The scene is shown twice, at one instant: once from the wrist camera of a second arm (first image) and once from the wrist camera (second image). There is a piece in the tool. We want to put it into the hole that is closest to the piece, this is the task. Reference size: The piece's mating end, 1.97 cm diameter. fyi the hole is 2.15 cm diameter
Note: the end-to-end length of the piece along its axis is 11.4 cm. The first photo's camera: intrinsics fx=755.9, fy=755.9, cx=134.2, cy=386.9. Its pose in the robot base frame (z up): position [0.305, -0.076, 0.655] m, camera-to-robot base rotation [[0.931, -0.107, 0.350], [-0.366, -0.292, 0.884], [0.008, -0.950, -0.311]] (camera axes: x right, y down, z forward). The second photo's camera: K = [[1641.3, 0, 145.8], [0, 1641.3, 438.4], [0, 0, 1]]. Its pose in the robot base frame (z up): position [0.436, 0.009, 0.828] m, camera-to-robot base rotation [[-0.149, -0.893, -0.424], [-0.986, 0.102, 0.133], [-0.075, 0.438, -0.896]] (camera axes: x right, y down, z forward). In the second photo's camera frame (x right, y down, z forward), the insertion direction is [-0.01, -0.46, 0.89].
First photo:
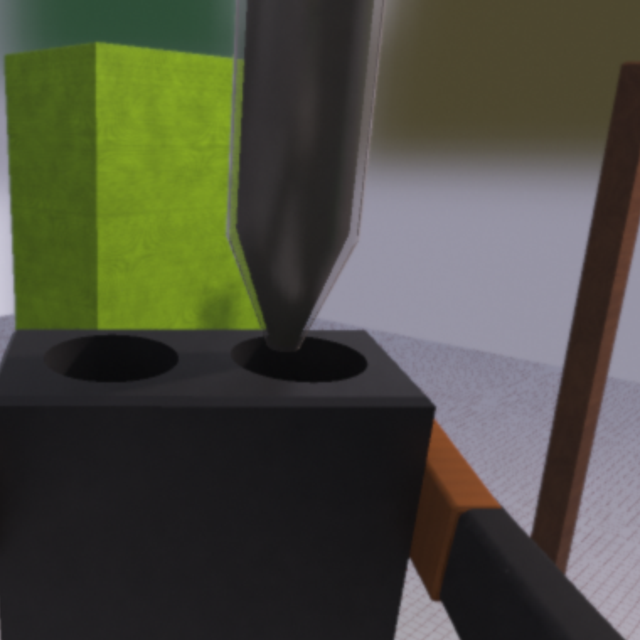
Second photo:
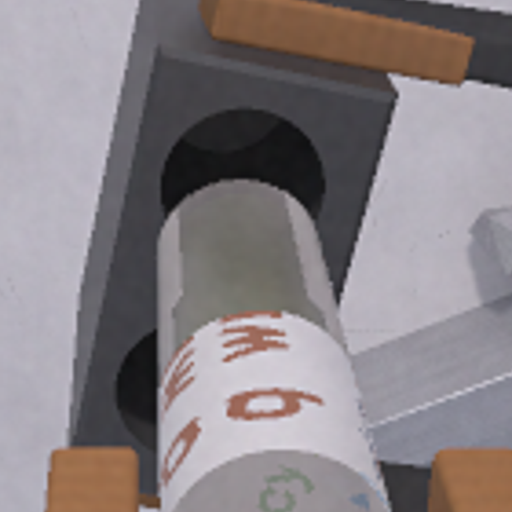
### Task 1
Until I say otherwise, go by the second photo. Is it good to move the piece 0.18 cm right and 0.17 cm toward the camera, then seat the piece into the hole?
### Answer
Yes. It's already straight, so go ahead.
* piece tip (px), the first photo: (283, 346)
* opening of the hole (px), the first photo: (298, 357)
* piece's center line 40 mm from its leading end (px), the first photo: (303, 76)
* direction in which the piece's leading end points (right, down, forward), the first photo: [0.00, 0.92, 0.39]
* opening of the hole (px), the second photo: (242, 189)
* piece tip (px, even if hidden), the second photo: (231, 207)
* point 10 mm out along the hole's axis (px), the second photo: (247, 214)
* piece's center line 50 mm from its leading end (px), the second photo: (254, 373)
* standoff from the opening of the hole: 0.14 cm
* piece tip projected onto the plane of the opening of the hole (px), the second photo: (230, 204)
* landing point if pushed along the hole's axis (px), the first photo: (282, 354)
